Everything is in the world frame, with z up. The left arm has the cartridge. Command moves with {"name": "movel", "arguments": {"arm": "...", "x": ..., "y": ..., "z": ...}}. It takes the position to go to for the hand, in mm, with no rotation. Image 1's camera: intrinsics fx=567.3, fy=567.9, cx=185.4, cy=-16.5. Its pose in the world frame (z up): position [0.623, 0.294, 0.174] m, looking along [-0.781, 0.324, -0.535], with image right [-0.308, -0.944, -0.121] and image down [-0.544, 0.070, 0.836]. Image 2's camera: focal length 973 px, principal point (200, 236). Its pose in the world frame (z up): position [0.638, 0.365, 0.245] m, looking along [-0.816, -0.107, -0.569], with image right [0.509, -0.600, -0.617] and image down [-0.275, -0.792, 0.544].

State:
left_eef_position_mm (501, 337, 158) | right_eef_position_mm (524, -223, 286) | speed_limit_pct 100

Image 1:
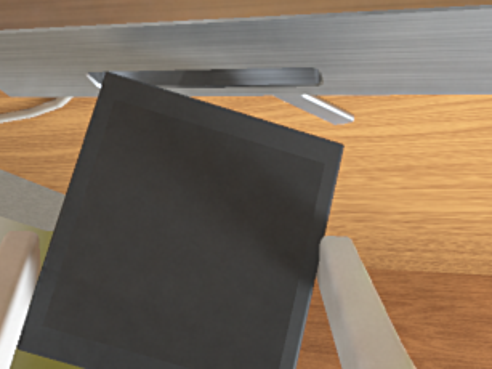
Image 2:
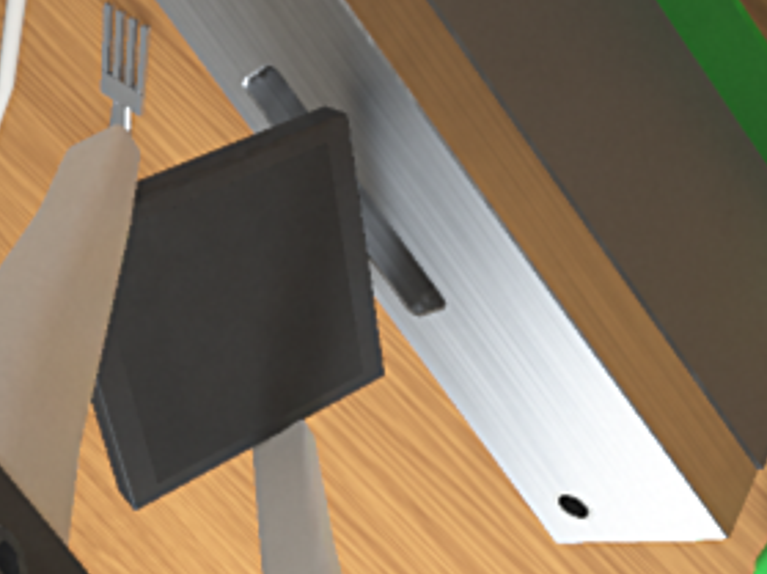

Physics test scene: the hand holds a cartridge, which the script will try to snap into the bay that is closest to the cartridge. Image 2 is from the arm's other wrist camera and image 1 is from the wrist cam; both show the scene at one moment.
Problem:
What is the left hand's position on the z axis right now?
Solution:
158
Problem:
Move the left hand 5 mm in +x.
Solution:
{"name": "movel", "arguments": {"arm": "left", "x": 506, "y": 337, "z": 158}}
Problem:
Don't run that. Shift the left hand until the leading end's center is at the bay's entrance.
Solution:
{"name": "movel", "arguments": {"arm": "left", "x": 498, "y": 345, "z": 150}}
